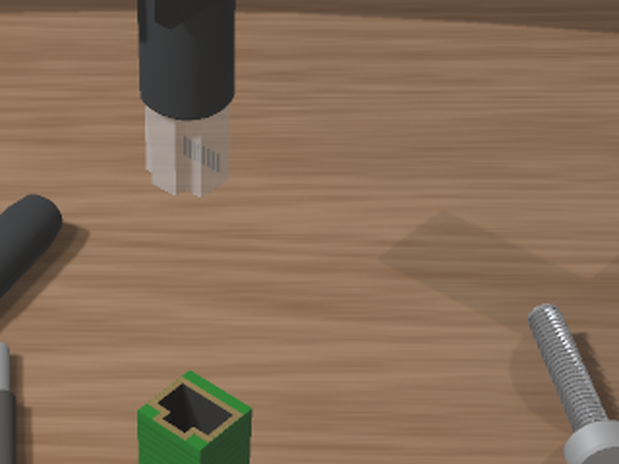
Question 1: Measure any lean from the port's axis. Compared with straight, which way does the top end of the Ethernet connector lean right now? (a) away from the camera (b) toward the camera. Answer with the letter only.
a
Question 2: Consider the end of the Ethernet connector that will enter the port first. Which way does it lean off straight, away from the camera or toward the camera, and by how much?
Toward the camera, 1.8°
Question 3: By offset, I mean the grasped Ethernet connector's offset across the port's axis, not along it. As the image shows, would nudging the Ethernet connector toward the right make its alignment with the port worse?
No
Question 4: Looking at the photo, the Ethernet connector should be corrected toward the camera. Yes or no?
Yes
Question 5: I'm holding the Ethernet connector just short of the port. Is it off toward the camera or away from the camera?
It's off away from the camera.
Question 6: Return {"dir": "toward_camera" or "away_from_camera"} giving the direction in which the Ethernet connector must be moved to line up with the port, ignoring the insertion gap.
{"dir": "toward_camera"}
